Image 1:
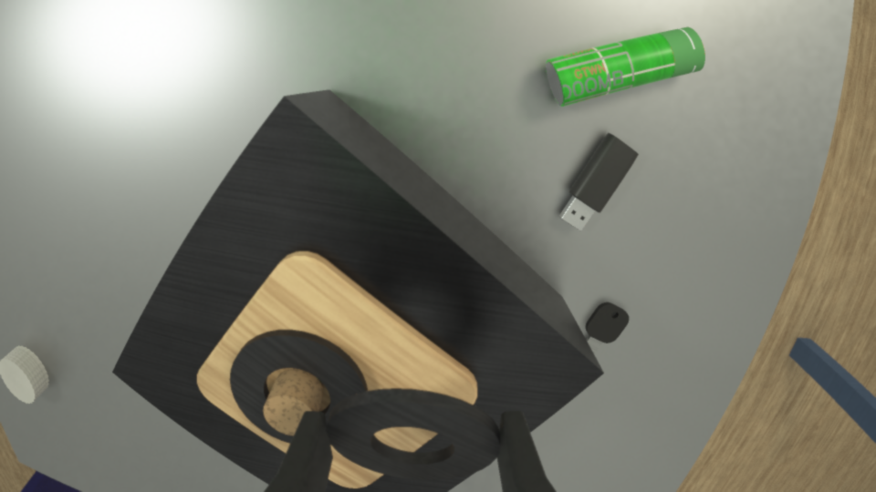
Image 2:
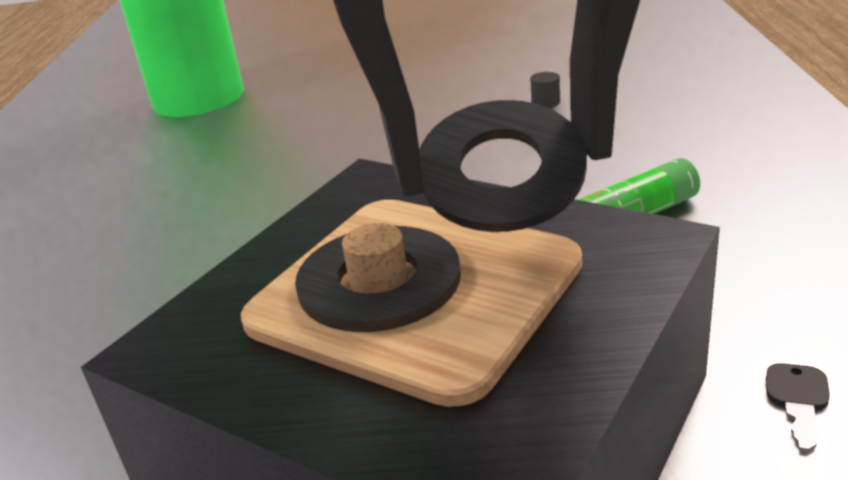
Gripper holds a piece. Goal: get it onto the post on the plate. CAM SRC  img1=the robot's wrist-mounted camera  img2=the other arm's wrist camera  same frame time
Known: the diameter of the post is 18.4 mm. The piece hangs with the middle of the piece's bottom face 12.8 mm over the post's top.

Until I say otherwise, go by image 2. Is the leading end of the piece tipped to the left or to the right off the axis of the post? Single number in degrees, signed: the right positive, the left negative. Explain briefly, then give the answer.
Leading end at (501, 167)
10 mm back along its center line: (499, 144)
If it were straight, that would be at (499, 138)
The difference has a component of 1.3 px to the left
At about 3.33 px/mm, that's 1.3 / 3.33 = 0.4 mm
Its tail end leans asin(0.4 / 10) = 2° that way, so its leading end points to the right
So: 2
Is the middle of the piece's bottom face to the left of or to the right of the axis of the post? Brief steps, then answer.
Leading end at (501, 167), post at (371, 238)
Gap along the axis ≈ 12.8 mm
Pushed straight on, it lands at (503, 203)
Its miss has a component of 134.9 px to the right
Scale that way ≈ 3.22 px/mm
Offset = 134.9 / 3.22 = 41.9 mm
So: right
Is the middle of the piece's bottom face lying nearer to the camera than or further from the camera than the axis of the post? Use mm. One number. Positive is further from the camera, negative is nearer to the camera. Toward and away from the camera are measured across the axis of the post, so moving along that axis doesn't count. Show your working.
Image 2: leading end at (501, 167), post at (371, 238)
Image 1: leading end at (413, 434), post at (288, 416)
Let g be the gap along the axis, d the offset away from image 2's camera, and s the offset to the right in image 2
s ≈ 42.0 mm
In image 2 it looks 14.9 mm out along the axis: 0.85 g + 0.52 d - 0.05 s = 14.9
In image 1 it looks -7.7 mm out along the axis: 0.7 g - 0.68 d - 0.21 s = -7.7
Solving: g = 12.9 mm, d = 11.6 mm
So: 11.6
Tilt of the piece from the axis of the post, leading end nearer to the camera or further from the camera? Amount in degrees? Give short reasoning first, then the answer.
Leading end at (501, 167)
10 mm back along its center line: (499, 144)
If it were straight, that would be at (499, 138)
The difference has a component of 4.8 px nearer to the camera
At about 1.48 px/mm, that's 4.8 / 1.48 = 3.2 mm
Its tail end leans asin(3.2 / 10) = 19° that way, so its leading end points further from the camera
So: further, 19°
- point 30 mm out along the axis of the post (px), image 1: (265, 480)
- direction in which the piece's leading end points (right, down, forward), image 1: [0.07, -0.63, 0.77]
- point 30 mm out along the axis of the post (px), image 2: (356, 150)
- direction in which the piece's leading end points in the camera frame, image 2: [0.13, 0.63, 0.77]
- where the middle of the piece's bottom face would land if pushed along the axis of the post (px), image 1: (414, 407)
